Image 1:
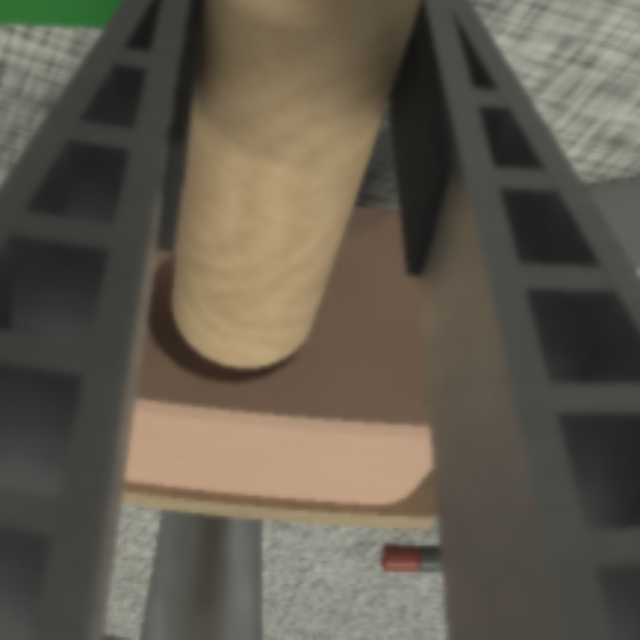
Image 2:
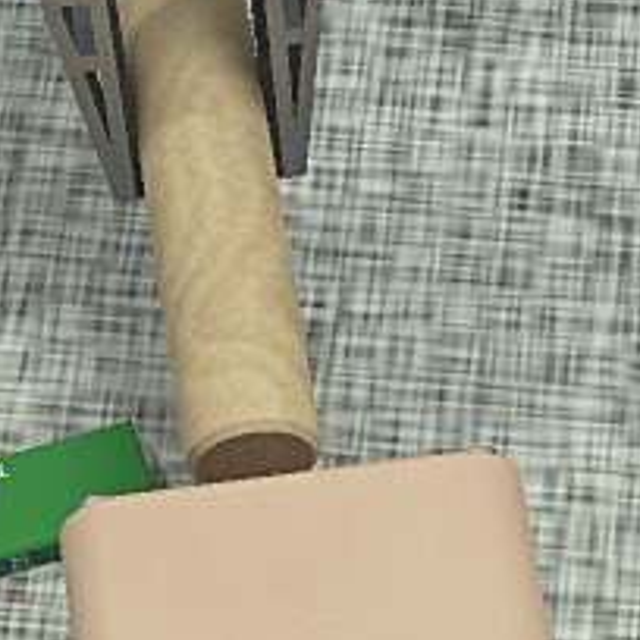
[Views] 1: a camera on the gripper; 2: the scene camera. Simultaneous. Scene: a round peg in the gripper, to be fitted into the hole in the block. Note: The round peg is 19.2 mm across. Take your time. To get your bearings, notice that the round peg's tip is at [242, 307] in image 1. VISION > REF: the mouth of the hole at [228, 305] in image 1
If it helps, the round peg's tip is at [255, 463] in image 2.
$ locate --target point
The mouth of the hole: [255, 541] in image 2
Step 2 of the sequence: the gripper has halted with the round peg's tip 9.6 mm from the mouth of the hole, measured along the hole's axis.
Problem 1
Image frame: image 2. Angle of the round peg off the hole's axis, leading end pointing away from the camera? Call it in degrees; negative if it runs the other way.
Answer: 1
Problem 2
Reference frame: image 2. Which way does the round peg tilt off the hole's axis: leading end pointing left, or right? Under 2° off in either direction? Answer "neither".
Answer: neither
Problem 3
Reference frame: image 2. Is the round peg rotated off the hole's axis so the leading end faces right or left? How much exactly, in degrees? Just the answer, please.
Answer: 1° right
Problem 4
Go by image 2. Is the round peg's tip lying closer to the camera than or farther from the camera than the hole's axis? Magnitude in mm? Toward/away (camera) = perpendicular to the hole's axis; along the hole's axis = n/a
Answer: 4.9 mm closer
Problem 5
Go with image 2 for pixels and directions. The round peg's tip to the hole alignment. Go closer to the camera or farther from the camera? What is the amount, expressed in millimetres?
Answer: 4.9 mm farther
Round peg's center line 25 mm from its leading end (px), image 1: [262, 219]
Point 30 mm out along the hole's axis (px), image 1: [252, 201]
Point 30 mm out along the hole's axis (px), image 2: [230, 360]
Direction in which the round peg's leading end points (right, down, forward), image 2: [0.17, 0.89, -0.42]
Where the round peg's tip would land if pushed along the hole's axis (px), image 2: [263, 522]
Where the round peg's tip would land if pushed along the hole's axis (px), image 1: [235, 335]
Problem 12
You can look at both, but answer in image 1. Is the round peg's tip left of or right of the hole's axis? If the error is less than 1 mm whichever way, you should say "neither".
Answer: Right
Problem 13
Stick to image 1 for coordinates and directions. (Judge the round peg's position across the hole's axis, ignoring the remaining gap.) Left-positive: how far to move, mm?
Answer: 2.1 mm
